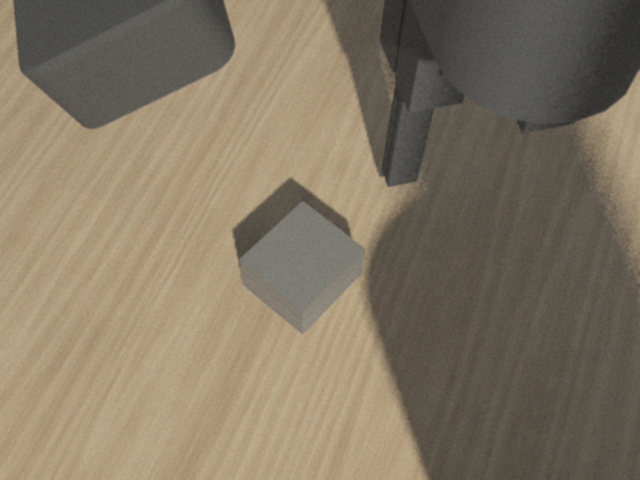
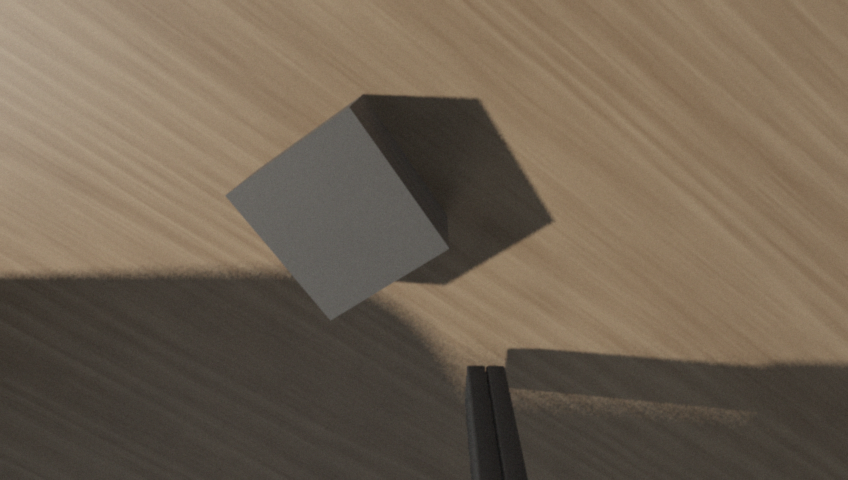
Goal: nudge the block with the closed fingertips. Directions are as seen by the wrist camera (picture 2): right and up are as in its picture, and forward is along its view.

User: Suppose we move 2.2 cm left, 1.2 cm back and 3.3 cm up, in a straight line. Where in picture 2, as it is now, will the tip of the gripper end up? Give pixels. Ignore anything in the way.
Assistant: (387, 246)

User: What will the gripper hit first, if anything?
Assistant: The block
